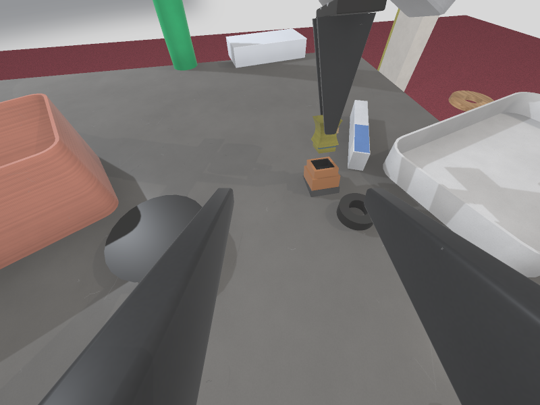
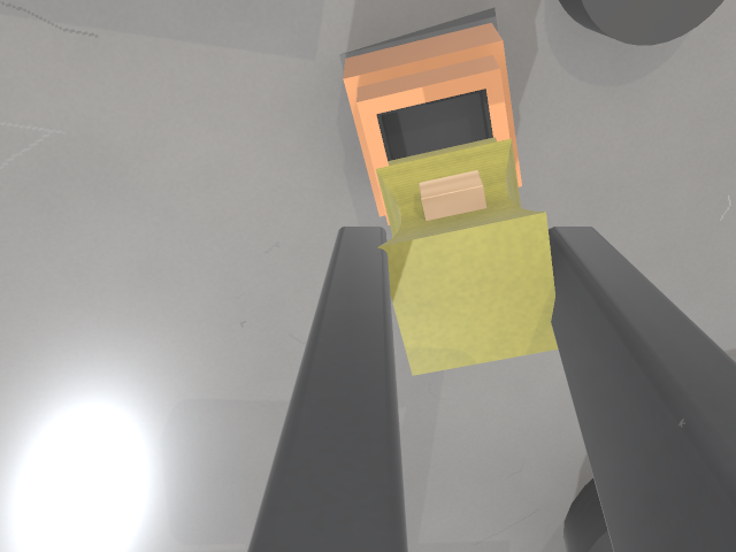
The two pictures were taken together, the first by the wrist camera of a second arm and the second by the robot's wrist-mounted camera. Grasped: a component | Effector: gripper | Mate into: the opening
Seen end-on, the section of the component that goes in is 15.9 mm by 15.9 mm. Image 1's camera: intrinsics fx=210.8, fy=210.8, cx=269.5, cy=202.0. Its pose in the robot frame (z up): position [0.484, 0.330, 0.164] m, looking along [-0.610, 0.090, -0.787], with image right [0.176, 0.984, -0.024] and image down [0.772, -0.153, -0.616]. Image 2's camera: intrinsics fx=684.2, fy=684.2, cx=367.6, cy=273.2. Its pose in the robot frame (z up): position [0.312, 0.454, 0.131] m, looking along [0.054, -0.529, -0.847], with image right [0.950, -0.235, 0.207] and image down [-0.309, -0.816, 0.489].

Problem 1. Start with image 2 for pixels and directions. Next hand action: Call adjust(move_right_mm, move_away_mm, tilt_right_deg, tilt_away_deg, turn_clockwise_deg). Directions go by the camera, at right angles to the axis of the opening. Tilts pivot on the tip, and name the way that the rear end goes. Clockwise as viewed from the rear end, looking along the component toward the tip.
adjust(0.0, -0.3, 0, 0, 0)

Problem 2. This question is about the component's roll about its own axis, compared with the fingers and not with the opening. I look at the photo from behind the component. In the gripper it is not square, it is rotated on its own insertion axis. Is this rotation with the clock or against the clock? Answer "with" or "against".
against

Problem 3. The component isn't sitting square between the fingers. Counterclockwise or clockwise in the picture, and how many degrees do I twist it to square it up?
Clockwise, 14°
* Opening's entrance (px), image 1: (322, 163)
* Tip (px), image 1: (323, 148)
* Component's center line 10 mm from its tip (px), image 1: (324, 138)
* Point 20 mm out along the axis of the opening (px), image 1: (324, 144)
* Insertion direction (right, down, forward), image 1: [0.06, 0.77, 0.64]
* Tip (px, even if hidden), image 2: (450, 194)
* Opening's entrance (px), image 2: (440, 152)
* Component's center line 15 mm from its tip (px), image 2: (461, 244)
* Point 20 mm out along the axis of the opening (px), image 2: (452, 205)
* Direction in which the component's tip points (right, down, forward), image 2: [0.00, -0.54, 0.84]
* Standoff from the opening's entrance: 15.7 mm
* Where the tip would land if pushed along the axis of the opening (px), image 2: (440, 153)
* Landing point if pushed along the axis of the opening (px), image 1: (322, 163)
